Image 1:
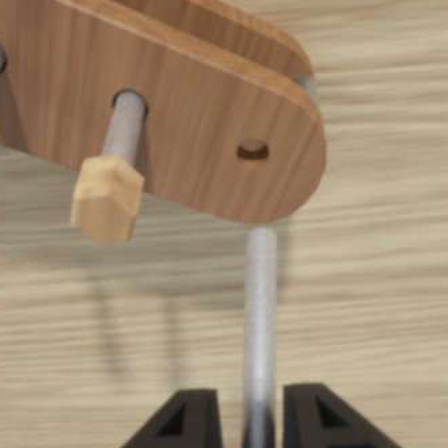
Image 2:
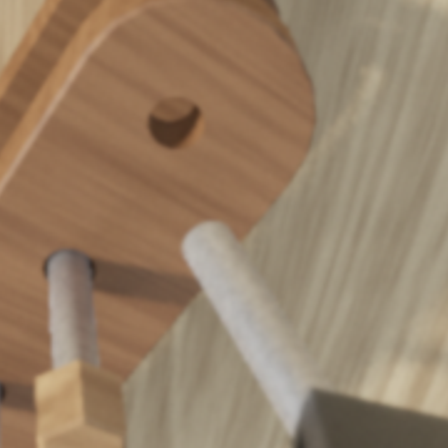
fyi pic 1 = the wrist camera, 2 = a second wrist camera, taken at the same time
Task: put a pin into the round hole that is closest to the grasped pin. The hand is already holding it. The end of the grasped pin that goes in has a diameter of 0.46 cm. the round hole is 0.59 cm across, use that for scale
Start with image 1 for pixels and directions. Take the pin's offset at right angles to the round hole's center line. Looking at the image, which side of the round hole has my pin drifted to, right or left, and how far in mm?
Right, 1.0 mm
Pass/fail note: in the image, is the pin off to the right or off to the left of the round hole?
Off to the right
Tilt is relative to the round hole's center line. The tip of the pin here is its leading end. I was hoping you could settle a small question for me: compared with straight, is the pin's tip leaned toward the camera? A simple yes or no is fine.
Yes
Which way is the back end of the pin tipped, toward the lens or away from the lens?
Away from the lens
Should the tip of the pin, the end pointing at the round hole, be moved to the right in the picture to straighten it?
No
